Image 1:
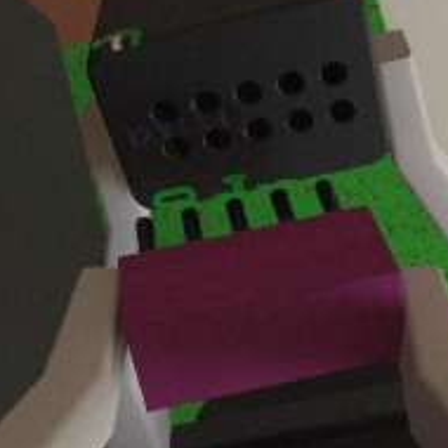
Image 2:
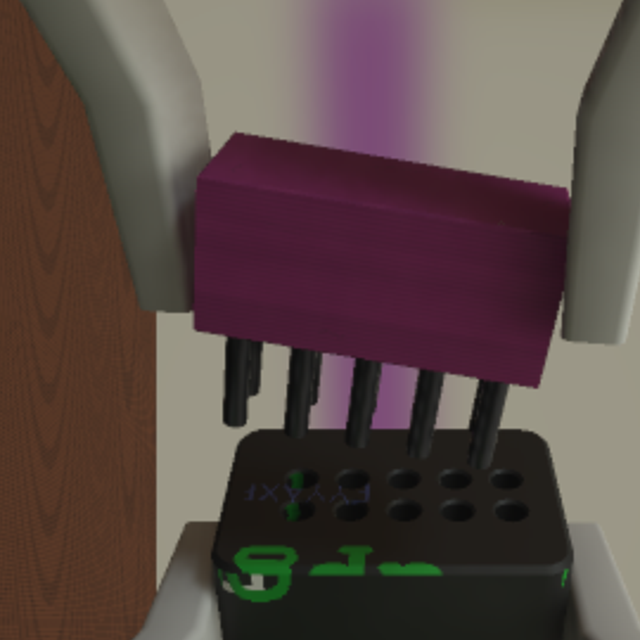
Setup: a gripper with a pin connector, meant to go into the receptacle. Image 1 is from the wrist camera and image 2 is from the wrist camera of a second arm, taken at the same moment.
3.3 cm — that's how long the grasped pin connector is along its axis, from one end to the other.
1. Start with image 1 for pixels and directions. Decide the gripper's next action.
Tilt the pin connector's tail end 8° left, pivoting on its leading end. Roll it 5° counterclockwise, as seen from its tail end. Move the pin connector 3.9 mm right and 11.6 mm towards the camera. Then push it straight in.
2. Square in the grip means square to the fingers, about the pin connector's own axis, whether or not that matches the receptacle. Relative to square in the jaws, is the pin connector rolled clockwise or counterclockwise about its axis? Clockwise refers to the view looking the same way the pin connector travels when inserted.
Counterclockwise
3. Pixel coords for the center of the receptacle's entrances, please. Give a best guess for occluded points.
[253, 112]
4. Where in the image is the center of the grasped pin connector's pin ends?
[237, 224]
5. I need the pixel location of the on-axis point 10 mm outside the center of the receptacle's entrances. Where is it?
[255, 139]
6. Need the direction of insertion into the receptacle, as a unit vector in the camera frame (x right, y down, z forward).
[-0.03, -0.58, 0.81]
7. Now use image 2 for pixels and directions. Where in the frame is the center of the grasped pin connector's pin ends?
[360, 425]
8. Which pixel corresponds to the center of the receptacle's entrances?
[403, 494]
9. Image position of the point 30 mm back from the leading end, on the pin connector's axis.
[390, 207]
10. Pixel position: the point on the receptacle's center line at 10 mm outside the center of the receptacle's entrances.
[404, 439]
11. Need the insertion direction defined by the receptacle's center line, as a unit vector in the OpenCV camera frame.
[0.00, 0.82, 0.58]
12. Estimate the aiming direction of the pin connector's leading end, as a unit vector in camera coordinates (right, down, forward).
[-0.14, 0.81, 0.57]
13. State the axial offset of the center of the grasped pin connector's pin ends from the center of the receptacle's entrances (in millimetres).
19.3 mm
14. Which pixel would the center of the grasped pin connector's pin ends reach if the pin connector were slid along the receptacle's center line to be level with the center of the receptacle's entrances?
[362, 538]
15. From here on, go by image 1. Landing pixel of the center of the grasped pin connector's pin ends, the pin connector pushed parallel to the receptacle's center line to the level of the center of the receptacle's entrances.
[235, 166]
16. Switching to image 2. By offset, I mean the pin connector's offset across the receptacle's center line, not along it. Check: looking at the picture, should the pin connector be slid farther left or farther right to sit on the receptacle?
Farther right
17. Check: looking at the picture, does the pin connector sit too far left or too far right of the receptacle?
Too far left
